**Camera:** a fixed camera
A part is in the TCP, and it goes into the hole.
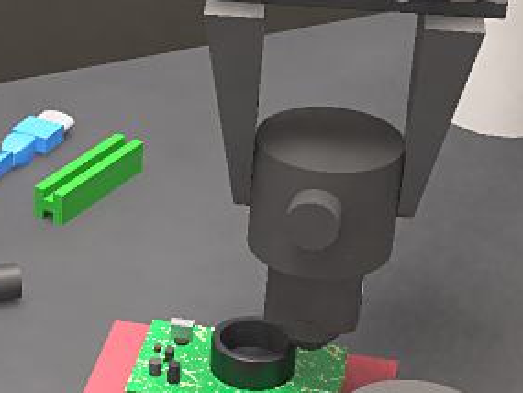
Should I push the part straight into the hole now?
Not yet. Shift the part 19.3 mm left. Then push it straight in.
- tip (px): (309, 341)
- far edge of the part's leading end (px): (309, 332)
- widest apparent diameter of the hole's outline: 69 px
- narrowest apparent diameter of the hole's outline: 36 px
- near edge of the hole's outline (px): (252, 356)
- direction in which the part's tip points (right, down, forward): [-0.01, 0.83, 0.56]
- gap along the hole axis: 0.4 mm
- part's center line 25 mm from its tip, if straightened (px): (315, 280)
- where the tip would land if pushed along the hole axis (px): (309, 342)
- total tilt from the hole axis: 0.0 deg
